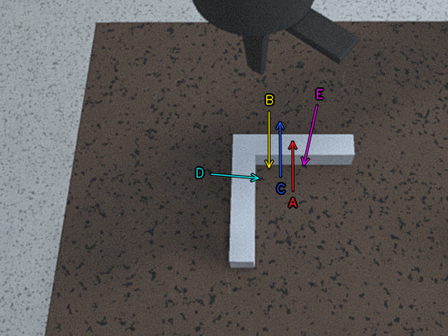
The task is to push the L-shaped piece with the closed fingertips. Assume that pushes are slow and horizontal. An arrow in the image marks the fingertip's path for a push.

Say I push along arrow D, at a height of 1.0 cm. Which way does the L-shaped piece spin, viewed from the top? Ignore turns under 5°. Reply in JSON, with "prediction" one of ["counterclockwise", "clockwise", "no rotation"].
{"prediction": "no rotation"}
